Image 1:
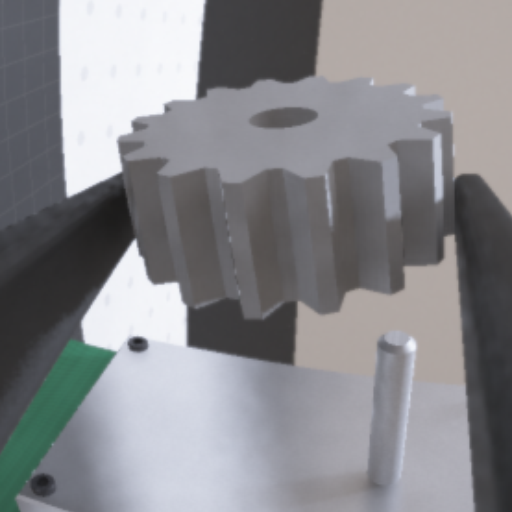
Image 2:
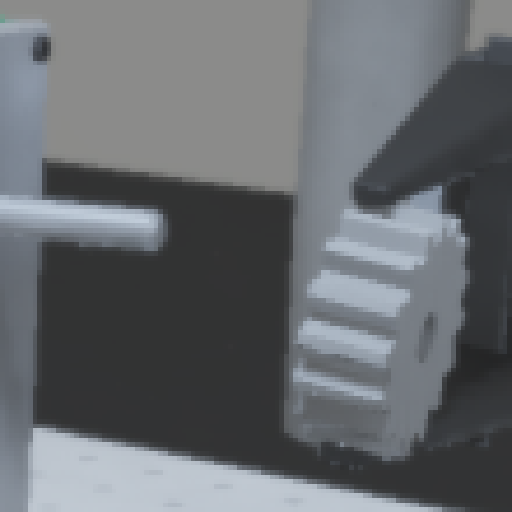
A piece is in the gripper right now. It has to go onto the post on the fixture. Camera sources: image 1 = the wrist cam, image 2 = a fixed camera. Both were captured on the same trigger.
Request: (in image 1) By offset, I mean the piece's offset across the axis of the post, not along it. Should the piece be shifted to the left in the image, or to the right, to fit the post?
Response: It should be shifted to the right.

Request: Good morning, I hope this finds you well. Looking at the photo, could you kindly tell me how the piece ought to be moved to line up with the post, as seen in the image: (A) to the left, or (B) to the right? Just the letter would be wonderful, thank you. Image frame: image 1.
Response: B

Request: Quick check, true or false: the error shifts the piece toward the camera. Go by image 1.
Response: True

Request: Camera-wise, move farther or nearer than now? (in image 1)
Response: Farther

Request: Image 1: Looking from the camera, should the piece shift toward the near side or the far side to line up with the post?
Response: Far side

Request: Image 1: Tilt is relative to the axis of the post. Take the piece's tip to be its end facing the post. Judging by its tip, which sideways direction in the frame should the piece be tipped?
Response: Left

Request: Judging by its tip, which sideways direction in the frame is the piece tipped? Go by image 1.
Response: Right

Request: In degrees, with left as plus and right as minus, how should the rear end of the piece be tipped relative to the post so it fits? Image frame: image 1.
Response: -8°
